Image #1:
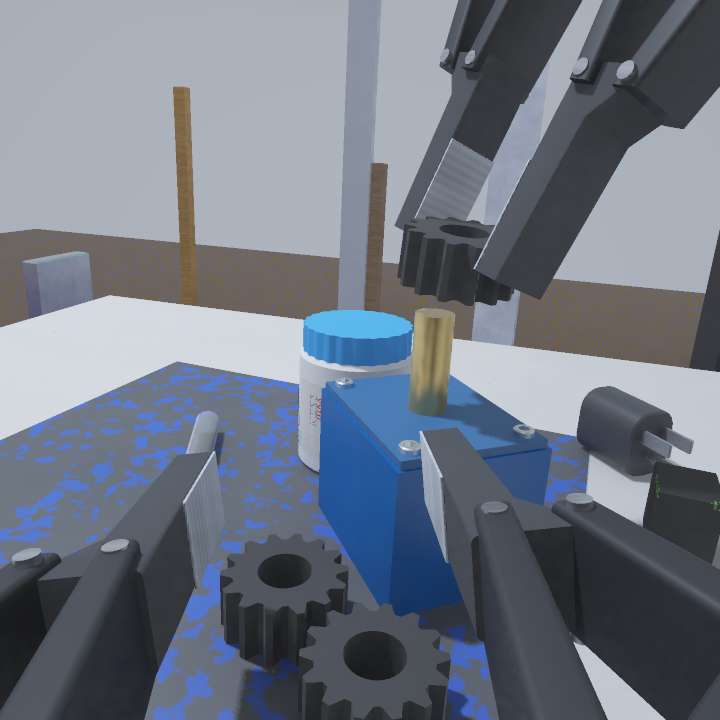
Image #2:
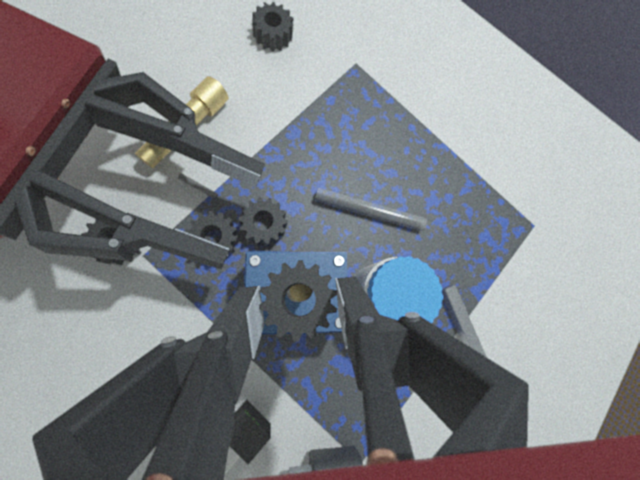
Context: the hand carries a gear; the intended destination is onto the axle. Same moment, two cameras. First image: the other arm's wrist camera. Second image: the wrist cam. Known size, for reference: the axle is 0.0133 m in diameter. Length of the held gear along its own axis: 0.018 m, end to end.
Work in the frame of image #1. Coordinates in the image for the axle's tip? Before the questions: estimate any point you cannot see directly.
[435, 313]
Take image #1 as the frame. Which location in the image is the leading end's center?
[454, 284]
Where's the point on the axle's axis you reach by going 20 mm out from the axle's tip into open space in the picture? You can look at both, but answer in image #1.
[440, 252]
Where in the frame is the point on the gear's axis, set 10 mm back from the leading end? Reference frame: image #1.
[460, 255]
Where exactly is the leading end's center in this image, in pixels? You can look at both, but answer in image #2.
[300, 299]
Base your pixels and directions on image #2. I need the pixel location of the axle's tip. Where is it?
[301, 289]
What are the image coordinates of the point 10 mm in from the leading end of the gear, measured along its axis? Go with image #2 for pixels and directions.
[299, 299]
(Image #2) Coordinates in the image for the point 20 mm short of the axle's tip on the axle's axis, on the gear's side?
[304, 288]
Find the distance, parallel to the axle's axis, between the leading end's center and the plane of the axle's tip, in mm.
9.6 mm
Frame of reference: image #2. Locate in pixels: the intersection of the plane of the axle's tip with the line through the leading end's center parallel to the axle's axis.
[298, 299]
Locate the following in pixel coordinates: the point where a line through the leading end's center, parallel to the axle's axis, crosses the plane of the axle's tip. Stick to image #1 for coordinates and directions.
[452, 313]
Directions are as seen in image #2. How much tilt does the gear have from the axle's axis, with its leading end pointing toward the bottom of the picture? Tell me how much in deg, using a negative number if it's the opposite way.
-1
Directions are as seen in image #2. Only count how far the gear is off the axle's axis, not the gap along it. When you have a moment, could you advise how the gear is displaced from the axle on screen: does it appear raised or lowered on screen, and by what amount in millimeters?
Lowered, 5.7 mm
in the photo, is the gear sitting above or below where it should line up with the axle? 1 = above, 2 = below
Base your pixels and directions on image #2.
2
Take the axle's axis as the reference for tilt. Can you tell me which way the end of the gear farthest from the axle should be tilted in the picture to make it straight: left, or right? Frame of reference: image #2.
Right
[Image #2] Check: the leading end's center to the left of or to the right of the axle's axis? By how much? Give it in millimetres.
Left, 1.3 mm
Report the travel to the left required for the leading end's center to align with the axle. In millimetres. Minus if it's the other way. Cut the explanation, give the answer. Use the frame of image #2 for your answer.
-1.3
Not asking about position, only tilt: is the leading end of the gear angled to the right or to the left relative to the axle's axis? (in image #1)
Left
